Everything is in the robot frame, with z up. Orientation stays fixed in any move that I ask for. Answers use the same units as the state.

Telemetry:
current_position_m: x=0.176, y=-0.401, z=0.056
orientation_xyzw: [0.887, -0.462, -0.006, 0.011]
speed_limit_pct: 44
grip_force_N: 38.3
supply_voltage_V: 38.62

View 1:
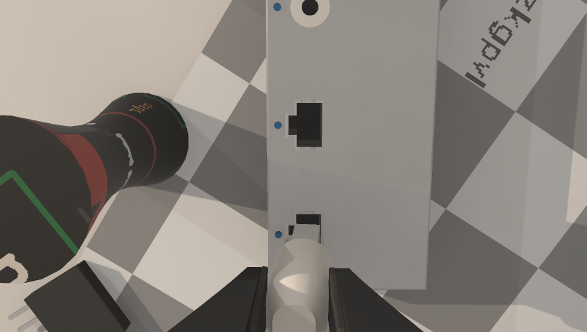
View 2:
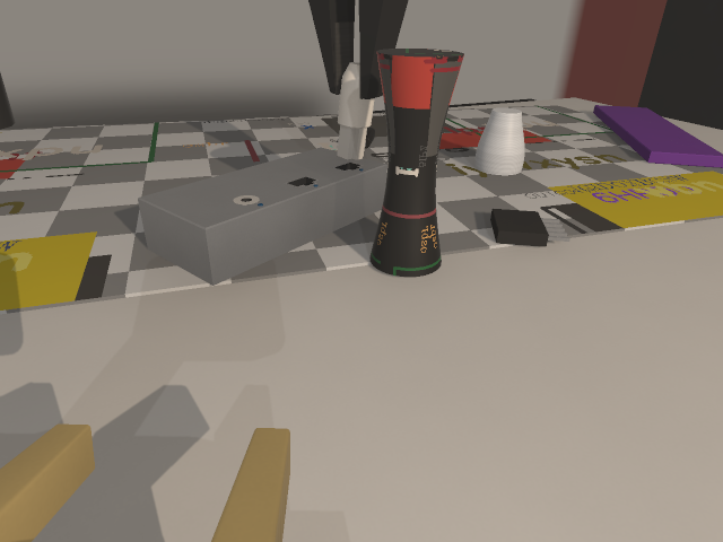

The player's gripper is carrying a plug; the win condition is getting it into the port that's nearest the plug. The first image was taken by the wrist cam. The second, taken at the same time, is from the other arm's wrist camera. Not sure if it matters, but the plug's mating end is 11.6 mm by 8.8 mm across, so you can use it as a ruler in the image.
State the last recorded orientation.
[0.887, -0.462, -0.006, 0.011]

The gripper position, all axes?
x=0.176, y=-0.401, z=0.056

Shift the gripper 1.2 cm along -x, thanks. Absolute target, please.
x=0.164, y=-0.401, z=0.056
